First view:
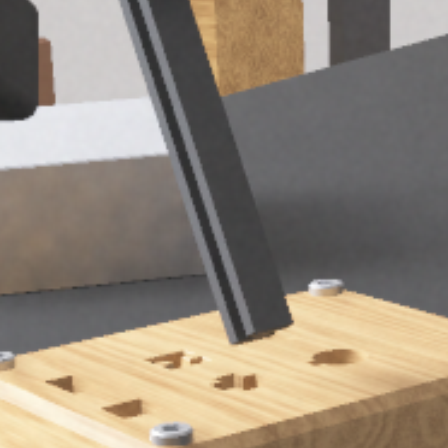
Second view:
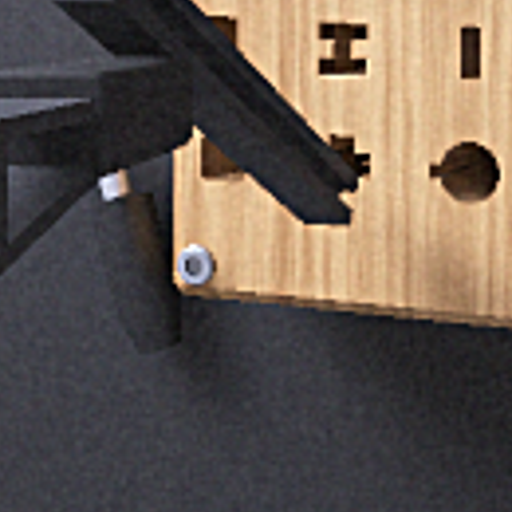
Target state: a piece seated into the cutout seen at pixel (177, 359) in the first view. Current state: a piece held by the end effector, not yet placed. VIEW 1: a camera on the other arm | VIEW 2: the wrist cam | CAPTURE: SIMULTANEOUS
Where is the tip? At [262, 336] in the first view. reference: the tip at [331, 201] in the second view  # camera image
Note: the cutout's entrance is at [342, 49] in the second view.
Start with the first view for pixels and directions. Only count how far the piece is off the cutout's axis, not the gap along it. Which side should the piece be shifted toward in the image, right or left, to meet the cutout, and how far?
Left, 13.7 mm
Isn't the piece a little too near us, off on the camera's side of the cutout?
Yes
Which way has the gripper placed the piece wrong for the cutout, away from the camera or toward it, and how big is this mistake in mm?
Toward the camera, 17.2 mm.
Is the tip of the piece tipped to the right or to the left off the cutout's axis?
right
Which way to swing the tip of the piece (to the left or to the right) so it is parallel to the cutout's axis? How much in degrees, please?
left, 15 degrees
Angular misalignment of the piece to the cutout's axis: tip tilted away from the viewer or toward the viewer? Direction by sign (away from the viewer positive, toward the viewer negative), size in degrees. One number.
-22
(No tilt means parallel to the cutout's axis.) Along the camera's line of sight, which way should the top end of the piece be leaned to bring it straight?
Toward the camera
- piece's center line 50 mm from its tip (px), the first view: [164, 32]
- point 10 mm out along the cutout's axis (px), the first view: [174, 300]
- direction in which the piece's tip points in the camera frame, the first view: [0.31, 0.95, -0.03]
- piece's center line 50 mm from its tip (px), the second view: [187, 61]
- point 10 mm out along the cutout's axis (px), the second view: [317, 52]
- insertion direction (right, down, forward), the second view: [0.38, 0.00, 0.92]
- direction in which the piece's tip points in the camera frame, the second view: [0.35, 0.45, 0.82]
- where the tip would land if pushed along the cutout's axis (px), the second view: [351, 194]
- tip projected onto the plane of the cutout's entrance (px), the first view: [264, 385]
